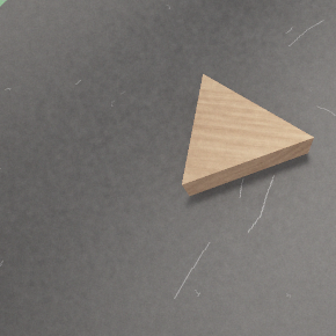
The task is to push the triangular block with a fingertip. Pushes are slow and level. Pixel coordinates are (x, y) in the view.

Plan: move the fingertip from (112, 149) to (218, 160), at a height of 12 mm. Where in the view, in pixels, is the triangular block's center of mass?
(234, 138)

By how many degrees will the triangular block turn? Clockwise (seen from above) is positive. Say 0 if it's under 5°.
-34
